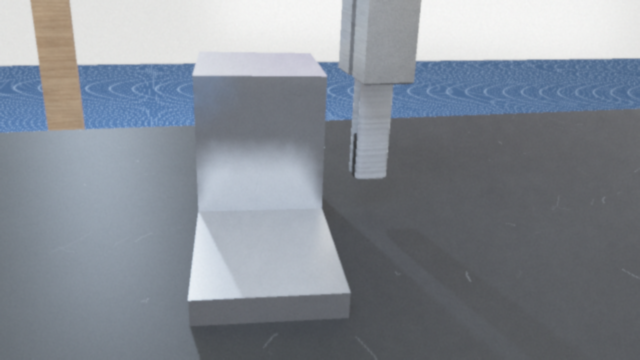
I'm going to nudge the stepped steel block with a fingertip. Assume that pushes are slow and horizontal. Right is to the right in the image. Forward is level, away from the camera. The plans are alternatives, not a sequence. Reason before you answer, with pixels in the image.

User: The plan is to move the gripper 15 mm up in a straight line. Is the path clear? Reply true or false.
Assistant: Path of the gripper's tip: [367, 174] to [369, 144]
Height above the table: 16 mm to 31 mm
Nothing is in the way.
Answer: true

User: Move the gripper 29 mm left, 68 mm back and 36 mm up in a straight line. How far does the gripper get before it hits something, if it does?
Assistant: Path of the gripper's tip: [367, 174] to [305, 145]
Height above the table: 16 mm to 52 mm
After 30 mm, a finger hits the stepped steel block at [321, 69].
Answer: About 30 mm

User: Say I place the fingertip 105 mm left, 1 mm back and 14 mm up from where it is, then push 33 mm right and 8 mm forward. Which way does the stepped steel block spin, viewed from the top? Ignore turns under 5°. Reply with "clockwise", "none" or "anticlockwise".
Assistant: Center of mass: [259, 153]
Path: [146, 139] to [219, 136]
Looking along the push, its line passes 26 mm left of the center of mass.
Pushing on the left turns it clockwise.
Answer: clockwise
